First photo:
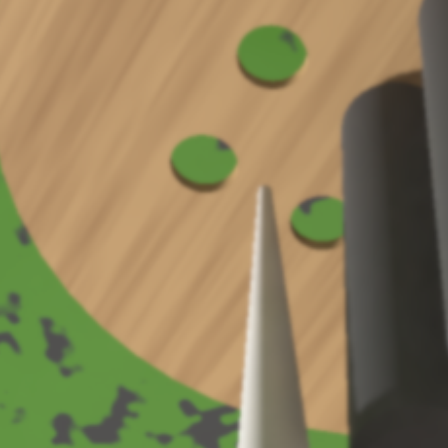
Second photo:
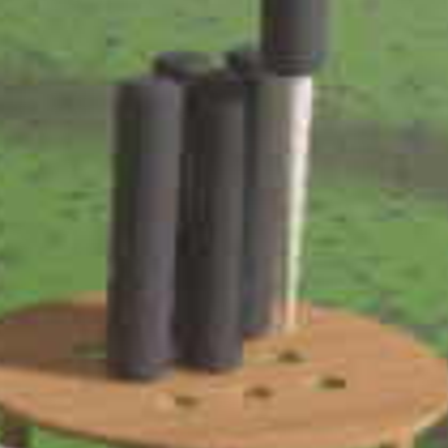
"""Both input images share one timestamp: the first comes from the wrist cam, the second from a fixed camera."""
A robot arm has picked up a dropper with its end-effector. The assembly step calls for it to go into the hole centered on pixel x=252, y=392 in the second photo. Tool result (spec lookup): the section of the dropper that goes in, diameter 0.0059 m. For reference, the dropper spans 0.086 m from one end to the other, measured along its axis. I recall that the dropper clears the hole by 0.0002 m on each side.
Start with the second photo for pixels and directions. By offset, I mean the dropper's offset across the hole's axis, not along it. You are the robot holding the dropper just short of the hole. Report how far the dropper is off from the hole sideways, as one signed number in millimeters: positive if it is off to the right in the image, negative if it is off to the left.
+5 mm
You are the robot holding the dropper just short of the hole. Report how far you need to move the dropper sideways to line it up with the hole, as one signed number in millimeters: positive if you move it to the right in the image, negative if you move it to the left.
-5 mm
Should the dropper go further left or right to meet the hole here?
left
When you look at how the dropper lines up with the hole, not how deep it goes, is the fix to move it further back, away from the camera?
No
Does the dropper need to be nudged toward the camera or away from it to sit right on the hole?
Toward it
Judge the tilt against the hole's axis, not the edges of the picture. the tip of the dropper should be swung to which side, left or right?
left
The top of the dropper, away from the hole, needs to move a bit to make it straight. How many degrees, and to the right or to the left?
2° to the right
